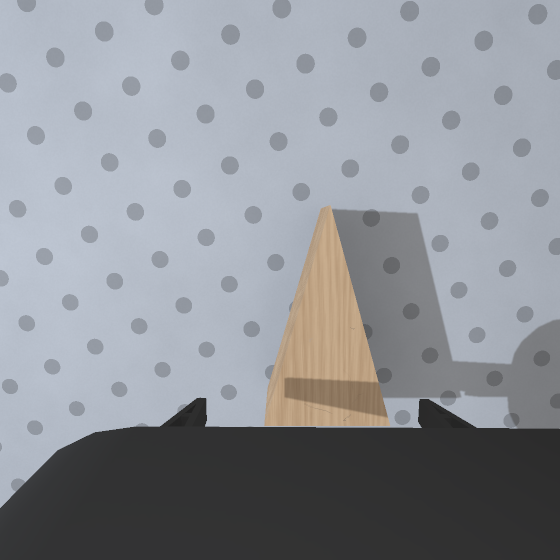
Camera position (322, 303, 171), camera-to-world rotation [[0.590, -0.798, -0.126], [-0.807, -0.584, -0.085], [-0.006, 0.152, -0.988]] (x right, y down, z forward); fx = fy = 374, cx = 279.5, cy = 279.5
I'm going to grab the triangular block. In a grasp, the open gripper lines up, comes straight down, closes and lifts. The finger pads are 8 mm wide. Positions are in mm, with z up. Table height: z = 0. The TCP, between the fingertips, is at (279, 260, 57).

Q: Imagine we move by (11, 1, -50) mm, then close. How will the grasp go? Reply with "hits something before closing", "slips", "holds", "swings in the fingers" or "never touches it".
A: holds
